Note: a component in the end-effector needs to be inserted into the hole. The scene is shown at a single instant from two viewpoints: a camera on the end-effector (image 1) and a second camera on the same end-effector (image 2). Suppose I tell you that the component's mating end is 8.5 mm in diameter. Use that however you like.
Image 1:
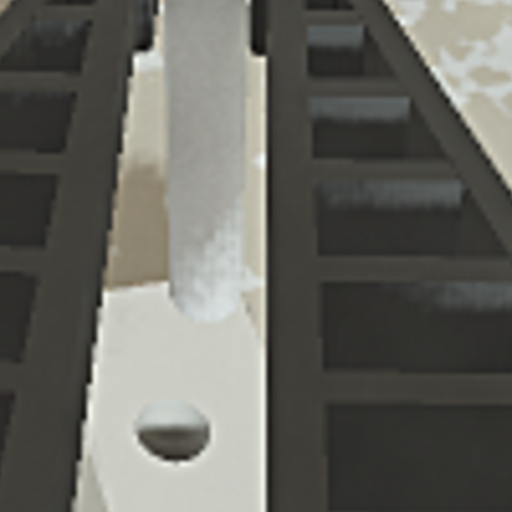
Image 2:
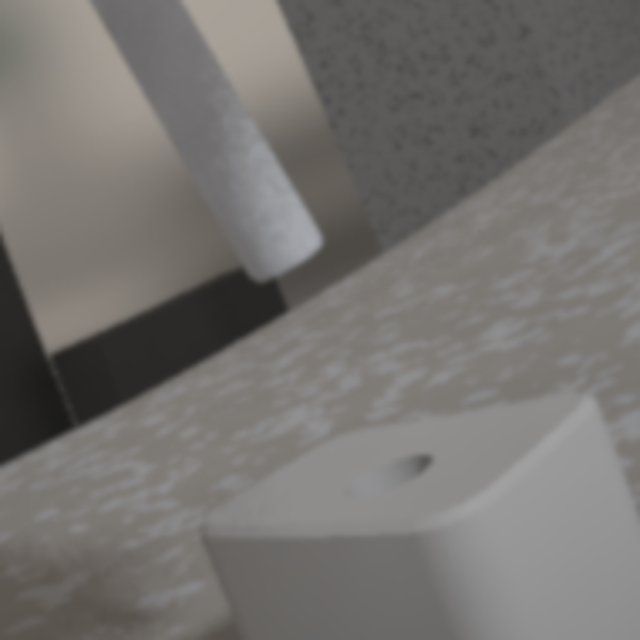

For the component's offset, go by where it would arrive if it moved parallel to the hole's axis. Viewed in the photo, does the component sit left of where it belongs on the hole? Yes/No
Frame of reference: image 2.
Yes
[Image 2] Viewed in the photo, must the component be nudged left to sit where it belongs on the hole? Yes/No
No
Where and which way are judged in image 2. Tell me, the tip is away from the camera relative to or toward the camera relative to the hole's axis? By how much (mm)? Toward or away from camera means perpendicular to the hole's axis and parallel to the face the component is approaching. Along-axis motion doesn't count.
3.5 mm away
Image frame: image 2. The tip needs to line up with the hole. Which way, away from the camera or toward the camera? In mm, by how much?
3.5 mm toward
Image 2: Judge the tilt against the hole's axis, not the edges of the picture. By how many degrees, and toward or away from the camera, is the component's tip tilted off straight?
3.4 degrees, away from the camera.
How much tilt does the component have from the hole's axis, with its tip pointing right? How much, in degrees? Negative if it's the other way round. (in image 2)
8.0
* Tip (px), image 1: (205,296)
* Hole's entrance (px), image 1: (173,429)
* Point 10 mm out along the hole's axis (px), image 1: (184,389)
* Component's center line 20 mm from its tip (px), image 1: (205,191)
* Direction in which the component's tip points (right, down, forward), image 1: [0.02, 0.72, 0.69]
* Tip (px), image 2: (289,262)
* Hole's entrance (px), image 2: (388,476)
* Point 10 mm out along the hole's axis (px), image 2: (355,392)
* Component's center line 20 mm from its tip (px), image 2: (194,101)
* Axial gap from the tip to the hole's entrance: 25.2 mm
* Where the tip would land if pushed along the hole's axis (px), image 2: (374,472)
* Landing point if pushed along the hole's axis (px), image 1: (175,405)
